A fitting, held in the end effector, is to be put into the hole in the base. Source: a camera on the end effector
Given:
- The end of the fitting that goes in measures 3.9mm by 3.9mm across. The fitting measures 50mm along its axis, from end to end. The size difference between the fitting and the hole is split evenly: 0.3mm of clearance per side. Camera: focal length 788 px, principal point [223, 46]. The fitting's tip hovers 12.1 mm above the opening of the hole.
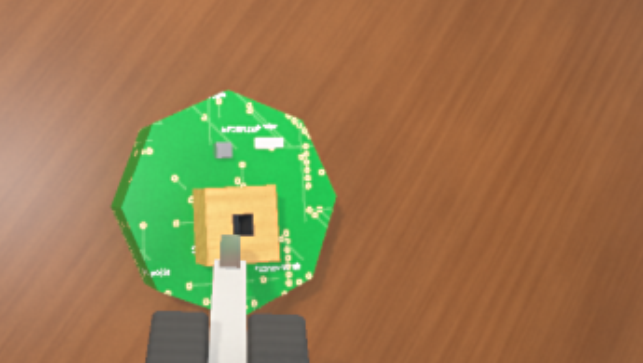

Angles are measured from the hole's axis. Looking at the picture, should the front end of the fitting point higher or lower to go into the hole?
lower
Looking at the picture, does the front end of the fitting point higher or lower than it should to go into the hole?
higher
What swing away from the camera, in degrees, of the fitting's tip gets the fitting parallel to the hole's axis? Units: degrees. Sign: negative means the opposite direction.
-13.8
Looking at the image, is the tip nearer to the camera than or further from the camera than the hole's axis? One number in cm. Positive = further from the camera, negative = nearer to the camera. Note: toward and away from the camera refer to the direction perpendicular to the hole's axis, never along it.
-0.63
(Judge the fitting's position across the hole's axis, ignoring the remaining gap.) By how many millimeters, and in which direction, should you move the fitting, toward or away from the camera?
6.3 mm away from the camera
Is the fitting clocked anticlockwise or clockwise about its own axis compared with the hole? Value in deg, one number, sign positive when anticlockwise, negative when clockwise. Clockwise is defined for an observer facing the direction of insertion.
0.0
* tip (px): [230, 239]
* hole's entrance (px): [243, 225]
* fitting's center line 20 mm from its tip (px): [228, 300]
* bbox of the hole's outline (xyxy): [233, 214, 253, 236]
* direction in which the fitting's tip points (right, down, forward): [0.02, -0.30, 0.95]
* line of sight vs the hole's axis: 18.2°
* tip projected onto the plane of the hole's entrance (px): [213, 236]
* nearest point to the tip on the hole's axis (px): [262, 227]
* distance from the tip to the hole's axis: 0.70 cm
